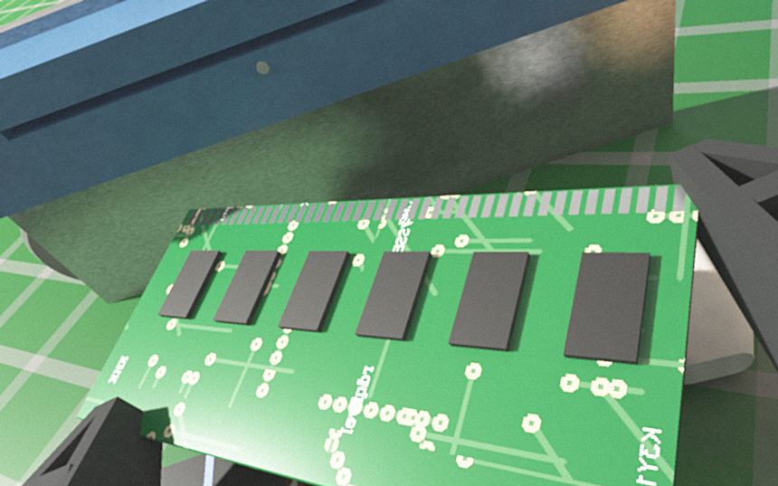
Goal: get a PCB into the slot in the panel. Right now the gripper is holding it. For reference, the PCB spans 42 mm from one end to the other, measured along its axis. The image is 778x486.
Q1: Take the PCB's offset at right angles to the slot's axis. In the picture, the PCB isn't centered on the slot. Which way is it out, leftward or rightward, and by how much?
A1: Rightward, 20 mm

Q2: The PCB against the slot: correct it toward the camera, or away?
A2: toward the camera

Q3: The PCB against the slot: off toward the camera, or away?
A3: away

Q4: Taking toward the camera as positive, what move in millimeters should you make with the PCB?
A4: 13 mm

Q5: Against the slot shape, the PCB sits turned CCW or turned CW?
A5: CCW

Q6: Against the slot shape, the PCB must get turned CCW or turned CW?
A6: CW

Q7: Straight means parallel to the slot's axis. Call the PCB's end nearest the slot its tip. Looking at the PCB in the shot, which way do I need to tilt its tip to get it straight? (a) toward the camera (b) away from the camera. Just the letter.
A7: b

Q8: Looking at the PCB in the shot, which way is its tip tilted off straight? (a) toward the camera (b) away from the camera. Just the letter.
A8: a

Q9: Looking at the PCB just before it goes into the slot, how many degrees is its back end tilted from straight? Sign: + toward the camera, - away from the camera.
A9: -23°

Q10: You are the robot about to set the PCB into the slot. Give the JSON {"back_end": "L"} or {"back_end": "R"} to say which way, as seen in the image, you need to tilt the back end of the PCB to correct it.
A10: {"back_end": "R"}

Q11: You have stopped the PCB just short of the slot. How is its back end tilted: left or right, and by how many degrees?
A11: Left, 20°
